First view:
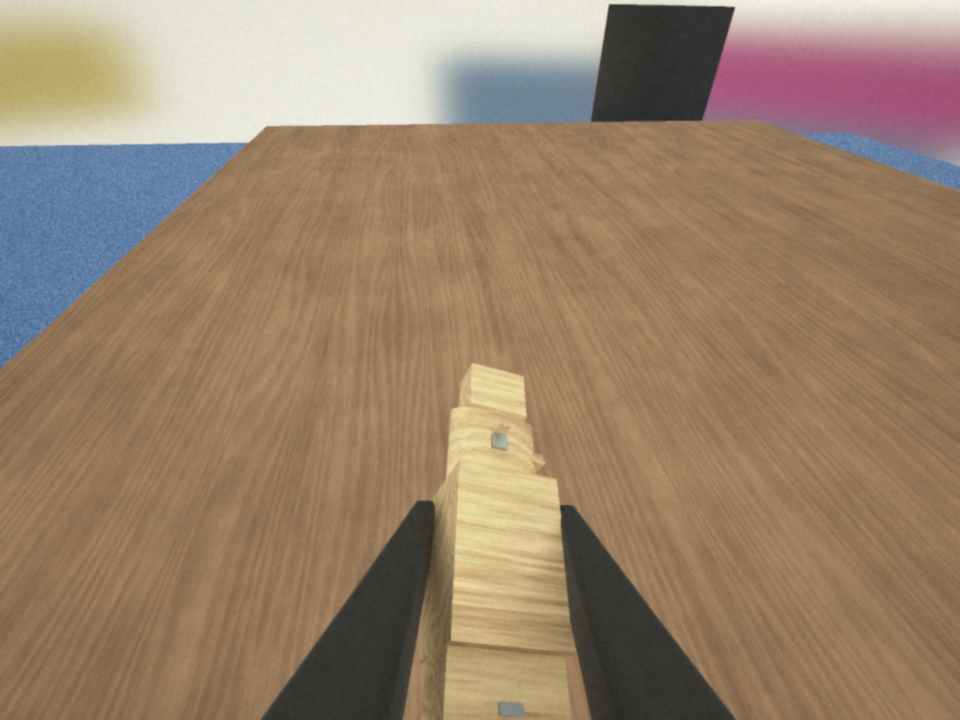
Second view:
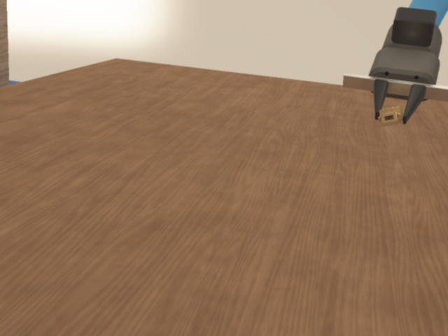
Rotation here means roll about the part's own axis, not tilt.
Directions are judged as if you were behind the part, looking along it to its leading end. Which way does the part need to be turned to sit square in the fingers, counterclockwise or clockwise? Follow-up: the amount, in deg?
20.3 degrees counterclockwise
